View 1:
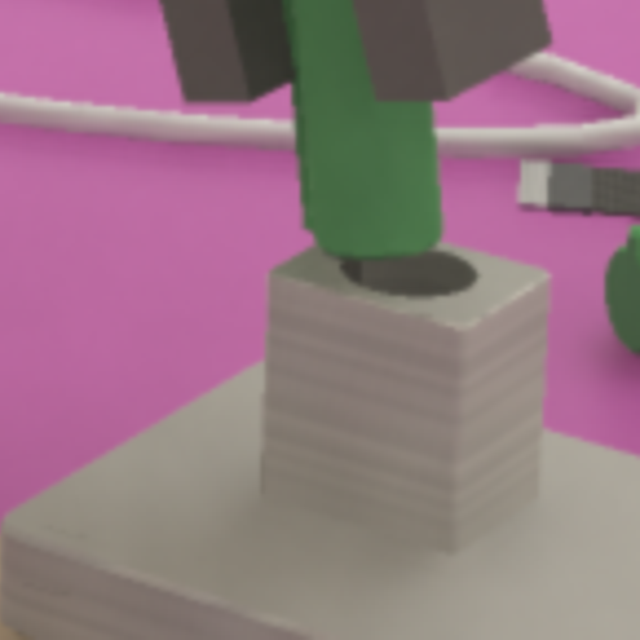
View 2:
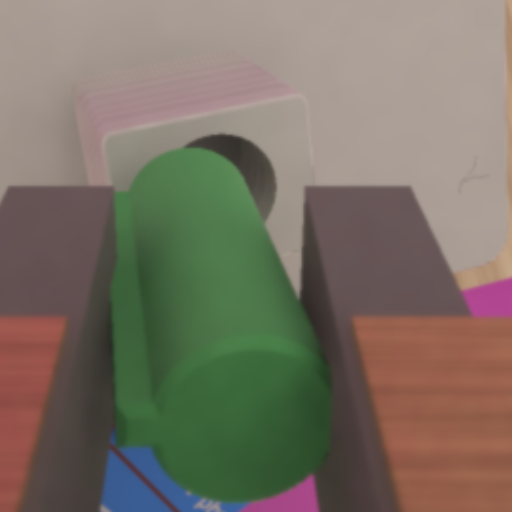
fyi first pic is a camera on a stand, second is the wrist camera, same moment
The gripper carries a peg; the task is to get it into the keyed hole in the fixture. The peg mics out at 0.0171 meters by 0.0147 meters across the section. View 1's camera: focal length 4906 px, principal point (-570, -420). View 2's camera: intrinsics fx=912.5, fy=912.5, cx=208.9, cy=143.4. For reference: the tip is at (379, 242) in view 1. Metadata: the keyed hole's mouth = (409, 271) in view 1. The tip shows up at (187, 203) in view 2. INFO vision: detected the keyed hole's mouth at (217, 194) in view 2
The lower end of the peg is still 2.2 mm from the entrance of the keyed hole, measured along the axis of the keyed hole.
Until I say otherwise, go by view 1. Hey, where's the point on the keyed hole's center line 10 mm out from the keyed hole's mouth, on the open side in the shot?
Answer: (412, 189)
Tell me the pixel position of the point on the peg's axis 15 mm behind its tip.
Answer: (368, 116)
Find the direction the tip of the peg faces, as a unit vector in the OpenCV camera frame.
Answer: [0.11, 0.98, 0.14]
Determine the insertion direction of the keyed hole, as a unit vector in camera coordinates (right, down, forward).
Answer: [0.01, 0.97, 0.25]
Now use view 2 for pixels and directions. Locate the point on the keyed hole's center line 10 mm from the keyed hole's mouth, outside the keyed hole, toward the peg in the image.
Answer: (241, 224)
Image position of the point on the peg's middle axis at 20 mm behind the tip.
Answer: (208, 279)
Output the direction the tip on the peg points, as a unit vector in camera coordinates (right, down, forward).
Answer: [-0.12, -0.31, 0.94]
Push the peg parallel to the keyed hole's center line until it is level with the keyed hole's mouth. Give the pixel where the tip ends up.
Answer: (183, 197)
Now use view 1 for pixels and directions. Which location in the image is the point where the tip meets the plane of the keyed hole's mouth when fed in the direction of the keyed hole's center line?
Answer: (378, 260)
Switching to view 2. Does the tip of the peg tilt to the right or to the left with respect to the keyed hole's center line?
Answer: right
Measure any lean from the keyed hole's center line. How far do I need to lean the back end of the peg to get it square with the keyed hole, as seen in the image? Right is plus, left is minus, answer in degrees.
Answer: 8°
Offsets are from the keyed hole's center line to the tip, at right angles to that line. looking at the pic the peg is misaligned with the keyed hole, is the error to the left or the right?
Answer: to the left
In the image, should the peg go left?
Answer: No
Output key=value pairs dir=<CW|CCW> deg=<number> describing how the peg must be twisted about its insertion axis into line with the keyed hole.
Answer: dir=CCW deg=10
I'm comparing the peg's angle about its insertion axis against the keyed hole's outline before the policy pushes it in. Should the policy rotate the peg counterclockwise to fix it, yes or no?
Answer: Yes.
